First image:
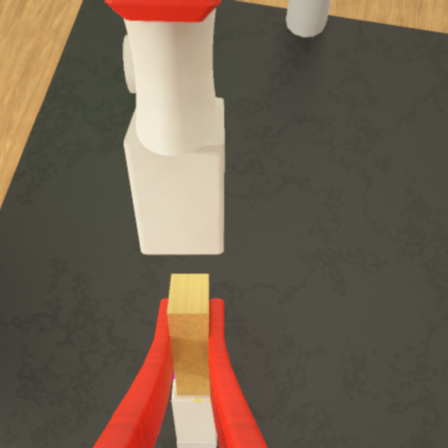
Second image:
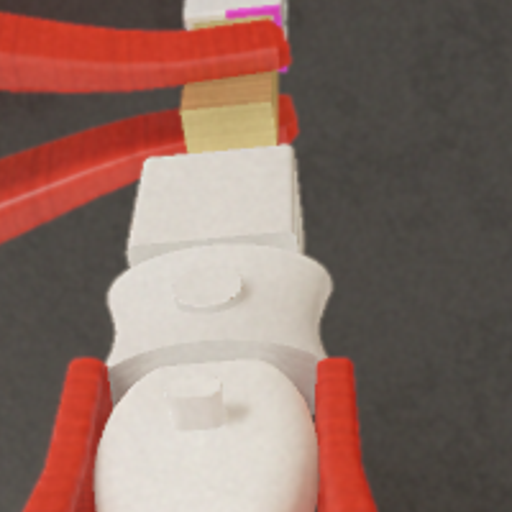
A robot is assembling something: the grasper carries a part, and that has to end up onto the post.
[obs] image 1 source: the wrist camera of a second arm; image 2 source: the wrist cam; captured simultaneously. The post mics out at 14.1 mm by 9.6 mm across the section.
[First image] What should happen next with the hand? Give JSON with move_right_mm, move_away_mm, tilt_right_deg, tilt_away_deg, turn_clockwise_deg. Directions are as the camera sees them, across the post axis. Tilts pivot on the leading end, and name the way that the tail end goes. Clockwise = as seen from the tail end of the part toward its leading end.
{"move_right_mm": -0.2, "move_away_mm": 0.0, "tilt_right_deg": 0, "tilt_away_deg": 0, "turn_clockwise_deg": 0}
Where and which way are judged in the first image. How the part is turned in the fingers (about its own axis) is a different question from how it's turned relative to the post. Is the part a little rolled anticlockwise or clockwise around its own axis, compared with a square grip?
anticlockwise
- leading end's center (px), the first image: x=185, y=224
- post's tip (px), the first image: x=188, y=292
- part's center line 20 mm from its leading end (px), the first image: x=179, y=133
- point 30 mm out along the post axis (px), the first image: x=181, y=184
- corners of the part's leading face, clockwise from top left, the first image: x=152, y=198, x=222, y=198, x=223, y=255, x=141, y=255
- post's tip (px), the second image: x=229, y=134
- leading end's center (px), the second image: x=225, y=202
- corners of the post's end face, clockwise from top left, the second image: x=180, y=111, x=271, y=102, x=278, y=157, x=190, y=166
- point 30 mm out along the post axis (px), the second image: x=222, y=237
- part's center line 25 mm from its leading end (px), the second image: x=218, y=304
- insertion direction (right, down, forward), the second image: [0.00, -0.62, 0.78]
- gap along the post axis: 20.3 mm
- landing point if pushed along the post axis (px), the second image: x=230, y=135
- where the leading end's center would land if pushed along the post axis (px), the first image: x=189, y=292
